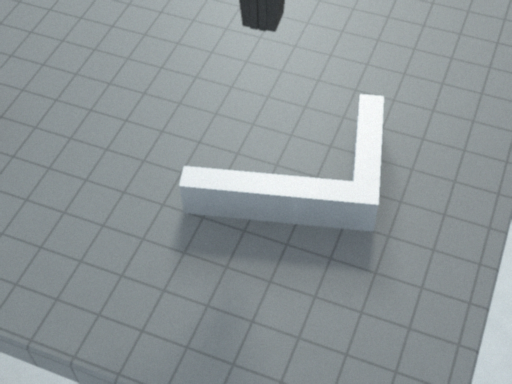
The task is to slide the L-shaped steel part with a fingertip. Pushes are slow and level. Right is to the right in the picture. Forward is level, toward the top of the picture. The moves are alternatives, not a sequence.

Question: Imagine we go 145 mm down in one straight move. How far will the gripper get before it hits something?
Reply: About 128 mm

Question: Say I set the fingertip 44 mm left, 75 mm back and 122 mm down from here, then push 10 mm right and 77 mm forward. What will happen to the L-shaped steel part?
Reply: It slides, and turns clockwise by about 40° (seen from above).

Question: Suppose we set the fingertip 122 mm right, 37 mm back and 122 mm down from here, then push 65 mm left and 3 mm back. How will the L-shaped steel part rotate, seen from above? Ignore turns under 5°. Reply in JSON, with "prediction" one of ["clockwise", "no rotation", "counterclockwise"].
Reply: {"prediction": "no rotation"}

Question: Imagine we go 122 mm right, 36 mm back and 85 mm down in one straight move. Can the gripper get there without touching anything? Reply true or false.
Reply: true

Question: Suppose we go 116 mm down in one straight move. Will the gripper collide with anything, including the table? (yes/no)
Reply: no

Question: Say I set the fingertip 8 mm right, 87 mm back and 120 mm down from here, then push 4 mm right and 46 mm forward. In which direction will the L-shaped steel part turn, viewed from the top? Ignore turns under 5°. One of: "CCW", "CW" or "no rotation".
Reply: CW

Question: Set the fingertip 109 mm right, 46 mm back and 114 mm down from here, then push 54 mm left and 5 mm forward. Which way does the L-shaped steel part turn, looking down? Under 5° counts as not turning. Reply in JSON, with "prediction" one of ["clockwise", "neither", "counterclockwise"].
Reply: {"prediction": "neither"}
